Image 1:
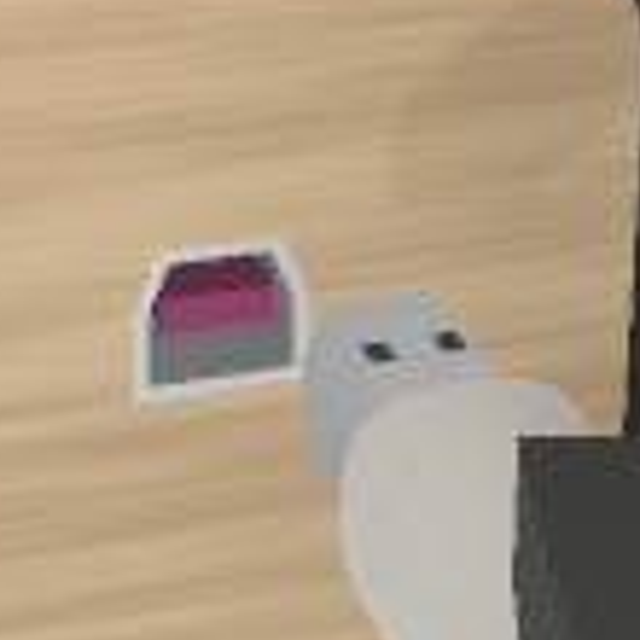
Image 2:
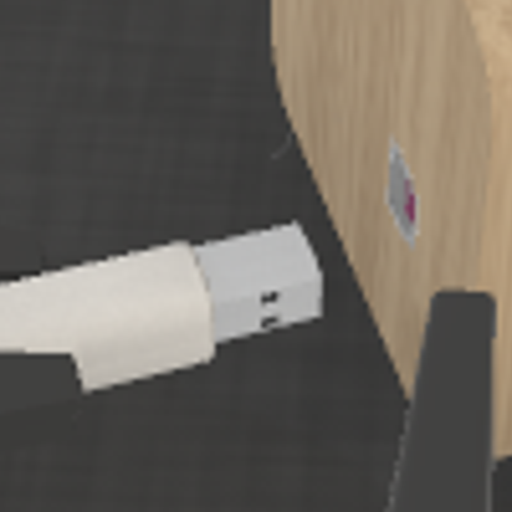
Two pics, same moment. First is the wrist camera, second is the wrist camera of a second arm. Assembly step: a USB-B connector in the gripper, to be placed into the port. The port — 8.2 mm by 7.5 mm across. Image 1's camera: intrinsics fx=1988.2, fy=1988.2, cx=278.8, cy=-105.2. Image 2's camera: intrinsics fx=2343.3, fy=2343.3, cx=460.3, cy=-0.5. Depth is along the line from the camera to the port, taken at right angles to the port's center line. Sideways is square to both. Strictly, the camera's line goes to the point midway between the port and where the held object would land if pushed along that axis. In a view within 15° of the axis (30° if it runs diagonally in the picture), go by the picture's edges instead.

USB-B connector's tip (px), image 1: (377, 360)
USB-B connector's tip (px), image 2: (310, 272)
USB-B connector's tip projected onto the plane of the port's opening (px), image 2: (408, 253)
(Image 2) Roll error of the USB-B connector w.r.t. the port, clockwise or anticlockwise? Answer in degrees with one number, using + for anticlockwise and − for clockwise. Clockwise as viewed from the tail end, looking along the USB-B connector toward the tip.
0
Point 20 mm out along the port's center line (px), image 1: (322, 537)
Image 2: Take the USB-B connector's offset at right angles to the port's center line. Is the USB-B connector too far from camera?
Yes
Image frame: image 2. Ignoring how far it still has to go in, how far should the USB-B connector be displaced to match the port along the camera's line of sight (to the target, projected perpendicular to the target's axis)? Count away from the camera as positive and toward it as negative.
-2.0 mm
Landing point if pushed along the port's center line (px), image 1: (317, 257)
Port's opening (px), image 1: (220, 317)
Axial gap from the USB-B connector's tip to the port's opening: 10.9 mm
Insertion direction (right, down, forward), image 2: [0.94, -0.15, 0.30]
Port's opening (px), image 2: (402, 197)
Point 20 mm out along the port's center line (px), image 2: (218, 231)
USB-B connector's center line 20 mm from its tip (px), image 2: (125, 318)
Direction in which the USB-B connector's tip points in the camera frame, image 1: [-0.26, -0.25, 0.93]
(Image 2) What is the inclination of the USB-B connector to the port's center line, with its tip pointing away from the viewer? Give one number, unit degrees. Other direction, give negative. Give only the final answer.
2
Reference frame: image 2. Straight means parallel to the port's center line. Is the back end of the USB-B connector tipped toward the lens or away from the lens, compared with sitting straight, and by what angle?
Toward the lens, 2°
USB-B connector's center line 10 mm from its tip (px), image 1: (444, 463)
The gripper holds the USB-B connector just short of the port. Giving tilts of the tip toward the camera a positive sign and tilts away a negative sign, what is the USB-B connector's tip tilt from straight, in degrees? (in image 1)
-3°
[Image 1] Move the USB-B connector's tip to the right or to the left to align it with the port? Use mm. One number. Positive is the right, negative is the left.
-6.3
